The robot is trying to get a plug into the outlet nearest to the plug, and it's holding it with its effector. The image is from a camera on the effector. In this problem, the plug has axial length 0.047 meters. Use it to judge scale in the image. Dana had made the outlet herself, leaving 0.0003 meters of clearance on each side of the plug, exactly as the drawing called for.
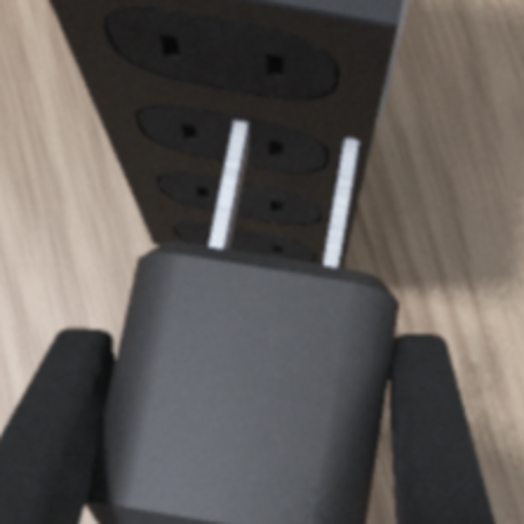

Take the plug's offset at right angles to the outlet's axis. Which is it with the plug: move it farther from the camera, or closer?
Move it farther from the camera, 3.6 mm.

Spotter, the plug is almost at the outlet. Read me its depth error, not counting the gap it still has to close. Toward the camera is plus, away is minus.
+3.6 mm

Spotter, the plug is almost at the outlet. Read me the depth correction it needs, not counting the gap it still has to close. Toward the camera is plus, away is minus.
-3.6 mm

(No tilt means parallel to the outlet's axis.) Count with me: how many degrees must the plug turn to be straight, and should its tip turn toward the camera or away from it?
4 degrees, toward the camera.

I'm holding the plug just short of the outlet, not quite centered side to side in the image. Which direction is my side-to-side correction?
Leftward.

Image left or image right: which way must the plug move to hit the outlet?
Image left

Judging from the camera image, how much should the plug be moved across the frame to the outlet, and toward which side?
10.5 mm toward the left
